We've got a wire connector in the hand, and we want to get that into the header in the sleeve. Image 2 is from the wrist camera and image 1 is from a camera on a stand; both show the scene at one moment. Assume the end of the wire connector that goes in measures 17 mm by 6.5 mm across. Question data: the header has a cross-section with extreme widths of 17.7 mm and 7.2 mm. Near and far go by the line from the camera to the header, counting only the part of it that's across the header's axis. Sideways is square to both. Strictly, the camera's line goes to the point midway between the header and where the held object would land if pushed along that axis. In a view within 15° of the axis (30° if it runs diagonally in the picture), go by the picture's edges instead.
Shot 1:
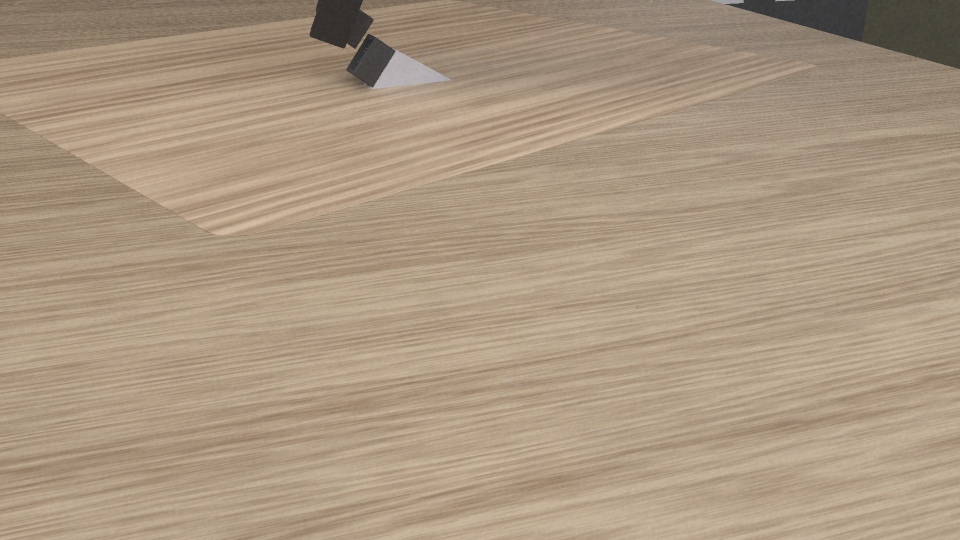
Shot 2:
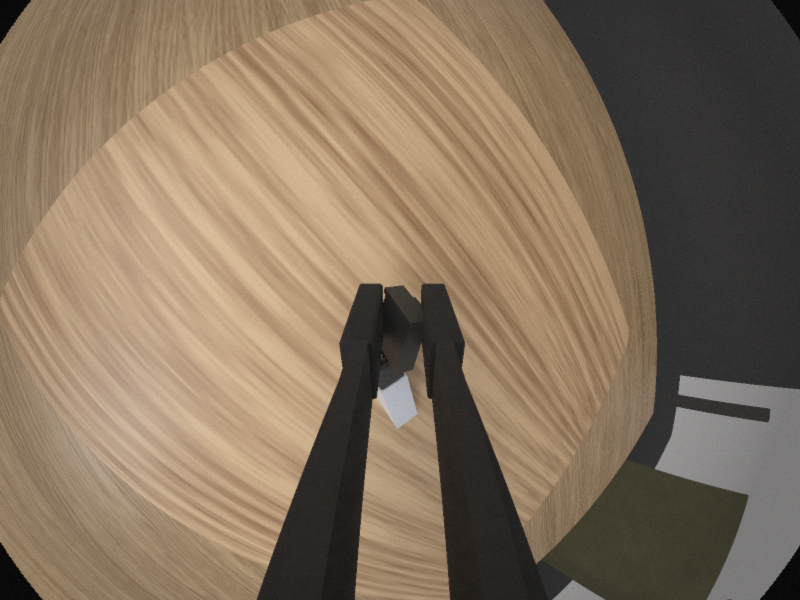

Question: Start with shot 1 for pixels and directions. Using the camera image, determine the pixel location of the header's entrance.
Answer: (360, 53)
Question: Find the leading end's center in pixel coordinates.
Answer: (364, 34)
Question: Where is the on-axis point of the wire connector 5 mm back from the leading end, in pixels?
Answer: (356, 28)
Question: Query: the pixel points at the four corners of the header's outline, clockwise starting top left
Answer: (367, 37), (372, 39), (353, 70), (348, 67)
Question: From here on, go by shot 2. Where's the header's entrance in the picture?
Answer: (372, 347)
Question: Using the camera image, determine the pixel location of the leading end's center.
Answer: (394, 355)
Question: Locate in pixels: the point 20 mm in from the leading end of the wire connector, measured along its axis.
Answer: (404, 312)
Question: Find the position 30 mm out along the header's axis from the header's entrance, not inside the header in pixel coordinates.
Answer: (356, 291)
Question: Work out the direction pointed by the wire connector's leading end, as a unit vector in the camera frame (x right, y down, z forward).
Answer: [-0.18, 0.82, 0.55]
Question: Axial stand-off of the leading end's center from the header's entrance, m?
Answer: 0.002 m
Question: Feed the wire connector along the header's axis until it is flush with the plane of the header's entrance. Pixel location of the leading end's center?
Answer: (394, 358)
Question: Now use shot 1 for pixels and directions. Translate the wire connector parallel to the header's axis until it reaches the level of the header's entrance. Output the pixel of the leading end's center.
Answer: (368, 36)
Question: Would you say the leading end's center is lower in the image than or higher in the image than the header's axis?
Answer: Higher
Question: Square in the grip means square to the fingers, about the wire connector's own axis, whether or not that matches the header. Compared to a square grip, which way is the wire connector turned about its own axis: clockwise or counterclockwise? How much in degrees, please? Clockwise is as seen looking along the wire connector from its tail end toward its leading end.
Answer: Counterclockwise, 26 deg
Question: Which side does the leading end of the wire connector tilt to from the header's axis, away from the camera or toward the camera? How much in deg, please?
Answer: Toward, 19 deg
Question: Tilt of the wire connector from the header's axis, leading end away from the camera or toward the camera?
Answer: Toward
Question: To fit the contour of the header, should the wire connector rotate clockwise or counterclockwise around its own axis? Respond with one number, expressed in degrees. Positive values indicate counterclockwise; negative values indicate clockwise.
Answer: 11
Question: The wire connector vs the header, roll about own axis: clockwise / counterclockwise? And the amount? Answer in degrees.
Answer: Clockwise, 11 deg
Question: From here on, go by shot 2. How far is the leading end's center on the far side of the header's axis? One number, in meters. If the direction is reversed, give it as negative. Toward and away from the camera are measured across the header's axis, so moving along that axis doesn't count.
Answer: -0.007
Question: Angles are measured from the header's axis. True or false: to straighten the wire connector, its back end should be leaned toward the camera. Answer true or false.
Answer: true
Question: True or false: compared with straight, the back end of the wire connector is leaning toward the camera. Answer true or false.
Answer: false
